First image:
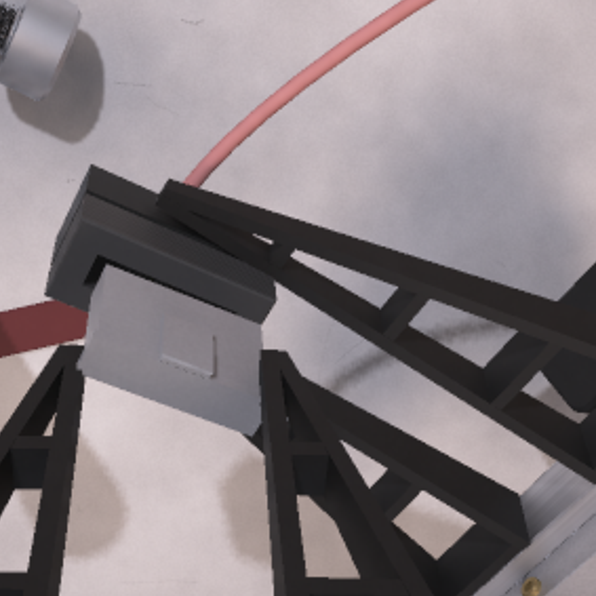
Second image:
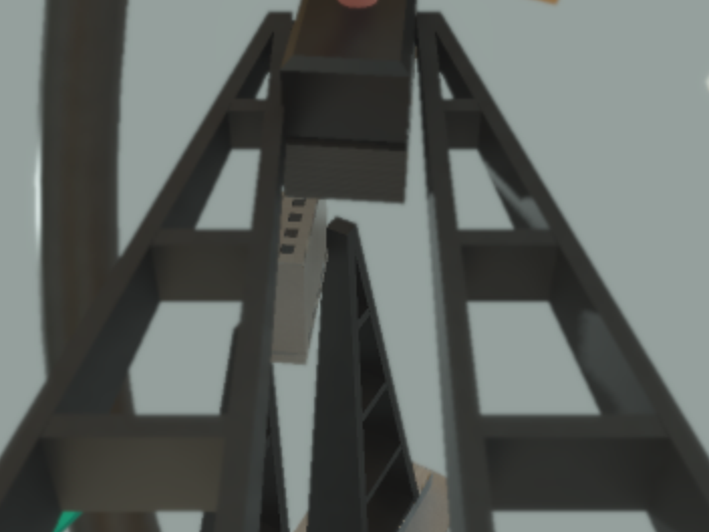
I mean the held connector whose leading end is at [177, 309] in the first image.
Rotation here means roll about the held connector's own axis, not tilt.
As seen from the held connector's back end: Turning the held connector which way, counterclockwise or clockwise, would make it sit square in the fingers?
counterclockwise
